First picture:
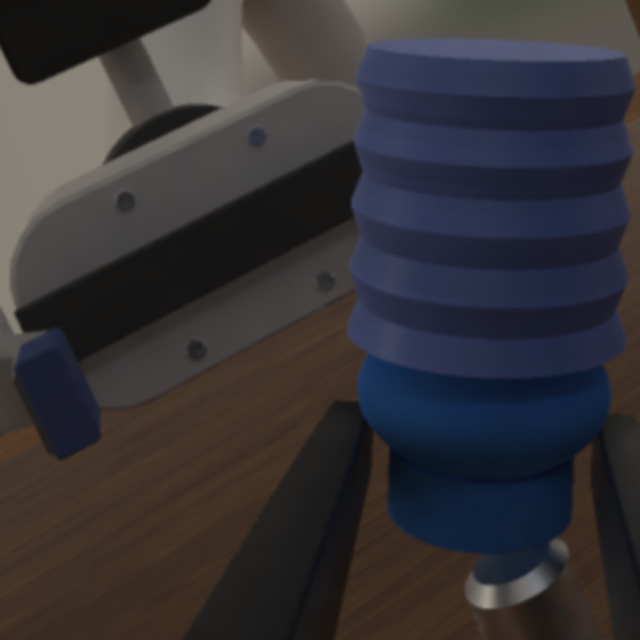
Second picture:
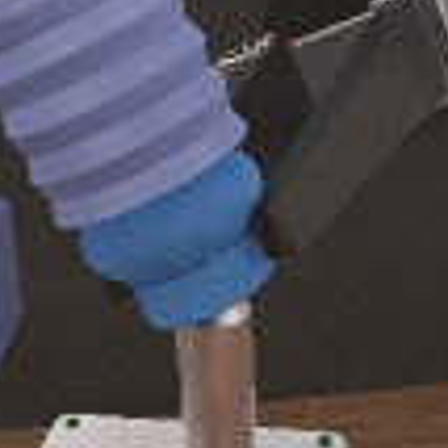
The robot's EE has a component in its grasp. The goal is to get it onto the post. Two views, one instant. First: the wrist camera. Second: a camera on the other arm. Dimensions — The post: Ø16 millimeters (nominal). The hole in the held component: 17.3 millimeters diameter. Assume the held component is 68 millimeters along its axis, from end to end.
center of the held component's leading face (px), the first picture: (479, 509)
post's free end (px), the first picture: (511, 558)
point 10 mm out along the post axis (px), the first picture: (485, 495)
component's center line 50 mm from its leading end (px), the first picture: (492, 172)
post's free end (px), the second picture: (212, 300)
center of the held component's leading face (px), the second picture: (211, 291)
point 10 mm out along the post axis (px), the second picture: (209, 257)
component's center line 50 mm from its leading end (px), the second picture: (92, 62)
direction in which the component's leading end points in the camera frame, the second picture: [0.43, 0.84, 0.32]
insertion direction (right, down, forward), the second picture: [0.04, 0.89, 0.46]
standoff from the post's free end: 0.55 cm
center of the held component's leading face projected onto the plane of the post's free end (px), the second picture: (213, 315)
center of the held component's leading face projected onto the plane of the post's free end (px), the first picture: (493, 543)

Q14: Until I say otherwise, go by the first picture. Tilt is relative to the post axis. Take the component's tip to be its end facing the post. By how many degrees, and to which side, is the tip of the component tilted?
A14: 24° to the left

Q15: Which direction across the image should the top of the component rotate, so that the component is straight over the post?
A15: Left

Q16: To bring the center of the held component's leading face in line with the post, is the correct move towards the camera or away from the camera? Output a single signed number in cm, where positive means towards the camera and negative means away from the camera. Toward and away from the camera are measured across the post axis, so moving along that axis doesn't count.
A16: 0.62

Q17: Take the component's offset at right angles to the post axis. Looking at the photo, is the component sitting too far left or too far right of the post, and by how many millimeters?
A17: Too far left, 1.6 mm

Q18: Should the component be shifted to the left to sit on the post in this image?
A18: No

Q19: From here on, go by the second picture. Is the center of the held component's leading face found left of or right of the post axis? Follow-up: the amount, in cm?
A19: right, 0.01 cm
